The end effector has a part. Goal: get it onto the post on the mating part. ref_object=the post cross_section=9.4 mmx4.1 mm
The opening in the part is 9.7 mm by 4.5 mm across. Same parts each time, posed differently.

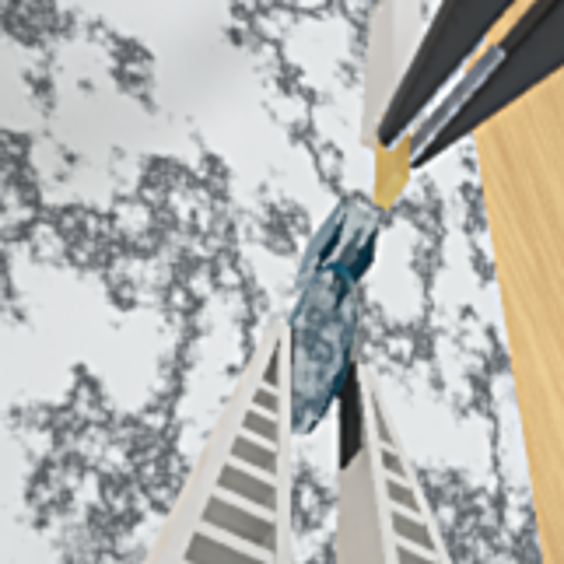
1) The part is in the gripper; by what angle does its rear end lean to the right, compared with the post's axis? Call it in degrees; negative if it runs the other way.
-2
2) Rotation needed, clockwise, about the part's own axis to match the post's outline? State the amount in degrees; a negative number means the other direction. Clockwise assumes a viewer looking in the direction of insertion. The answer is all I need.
-3
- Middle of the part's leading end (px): (342,233)
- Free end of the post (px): (391,191)

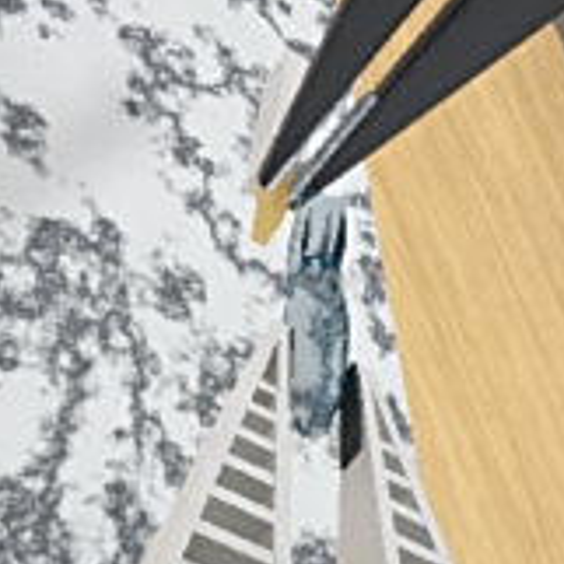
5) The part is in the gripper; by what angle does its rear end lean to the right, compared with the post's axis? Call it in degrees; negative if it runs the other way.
0
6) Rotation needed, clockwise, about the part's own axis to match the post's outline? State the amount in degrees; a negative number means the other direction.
20
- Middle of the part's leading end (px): (315,223)
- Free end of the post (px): (267,228)

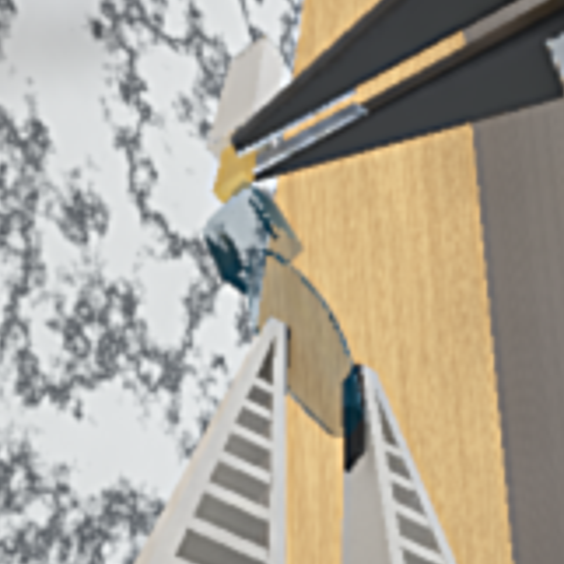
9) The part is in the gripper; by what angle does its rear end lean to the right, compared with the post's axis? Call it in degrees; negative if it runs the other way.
16
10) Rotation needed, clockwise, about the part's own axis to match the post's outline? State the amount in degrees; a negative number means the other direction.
12
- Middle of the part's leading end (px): (238,217)
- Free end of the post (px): (232,188)

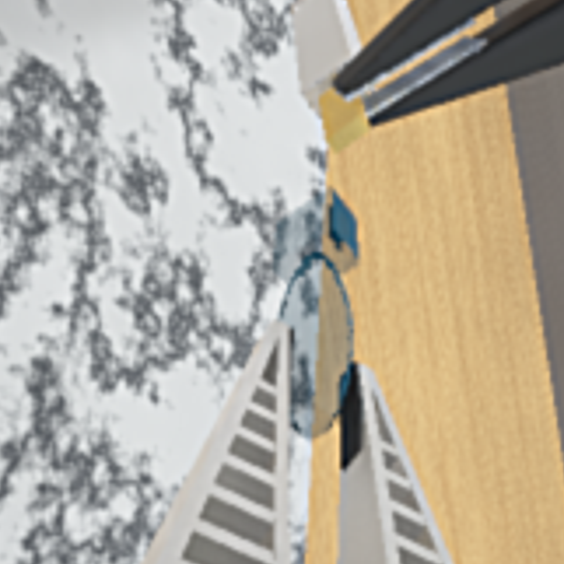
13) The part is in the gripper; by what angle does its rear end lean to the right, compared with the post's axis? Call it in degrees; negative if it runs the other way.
-3
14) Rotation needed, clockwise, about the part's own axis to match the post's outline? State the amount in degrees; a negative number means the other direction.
0
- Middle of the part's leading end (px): (316,220)
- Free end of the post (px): (347,135)

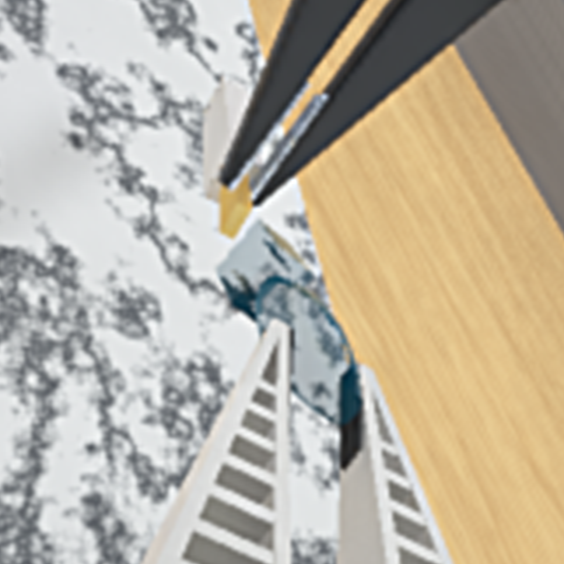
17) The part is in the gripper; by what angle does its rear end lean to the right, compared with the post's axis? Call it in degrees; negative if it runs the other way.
8
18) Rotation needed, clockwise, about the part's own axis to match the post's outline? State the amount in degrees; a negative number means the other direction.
-11
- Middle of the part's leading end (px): (253,256)
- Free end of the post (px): (236,221)

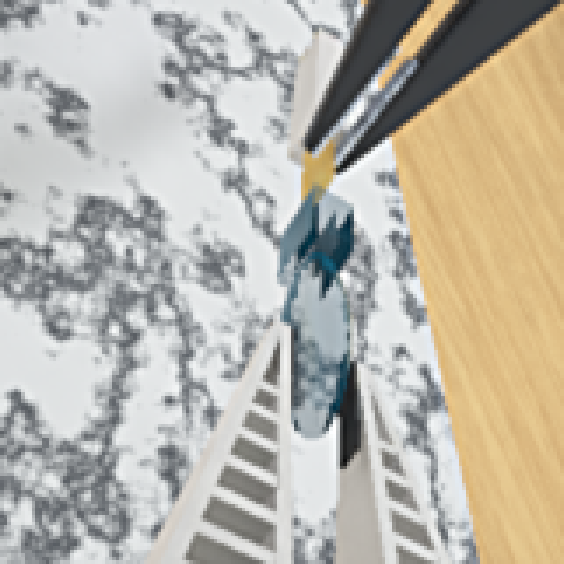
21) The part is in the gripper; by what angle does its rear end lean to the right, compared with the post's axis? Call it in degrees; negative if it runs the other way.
0
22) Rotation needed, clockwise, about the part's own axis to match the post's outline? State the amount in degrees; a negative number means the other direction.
0
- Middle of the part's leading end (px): (316,220)
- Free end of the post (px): (317,189)
